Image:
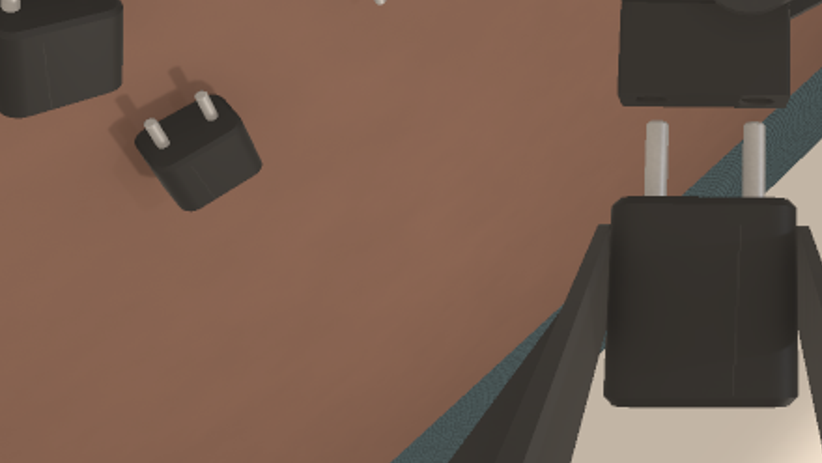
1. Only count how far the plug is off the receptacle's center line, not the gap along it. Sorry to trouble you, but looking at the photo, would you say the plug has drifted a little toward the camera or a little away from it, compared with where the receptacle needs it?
away
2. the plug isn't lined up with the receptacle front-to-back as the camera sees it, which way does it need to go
forward, toward the camera
